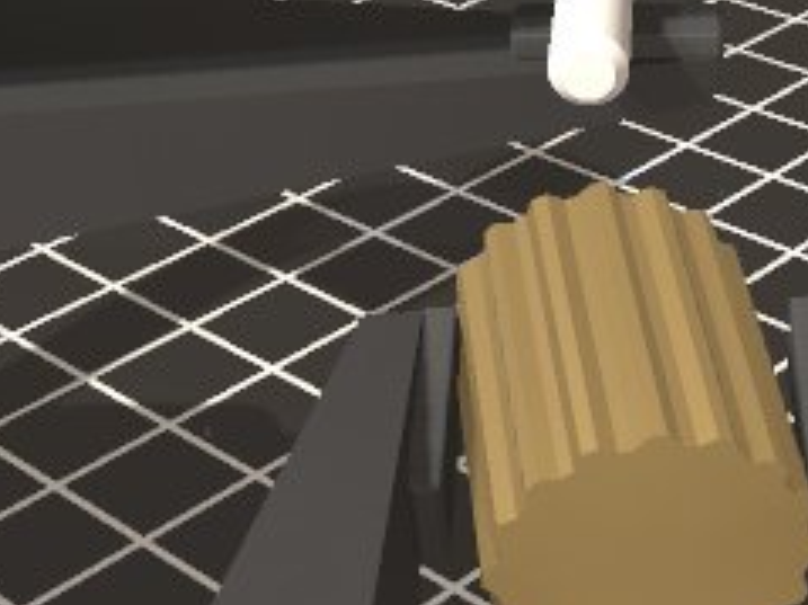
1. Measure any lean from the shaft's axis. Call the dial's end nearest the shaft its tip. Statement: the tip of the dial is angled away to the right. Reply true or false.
false

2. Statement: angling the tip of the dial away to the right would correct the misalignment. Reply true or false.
true

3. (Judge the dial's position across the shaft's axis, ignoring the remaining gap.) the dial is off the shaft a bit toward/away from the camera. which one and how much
away, 4.7 mm

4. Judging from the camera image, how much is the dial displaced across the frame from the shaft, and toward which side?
1.9 mm toward the right

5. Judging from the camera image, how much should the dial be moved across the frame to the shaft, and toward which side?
1.9 mm toward the left

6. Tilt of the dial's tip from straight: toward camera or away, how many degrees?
Toward, 2°

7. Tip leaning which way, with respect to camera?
Toward the camera.
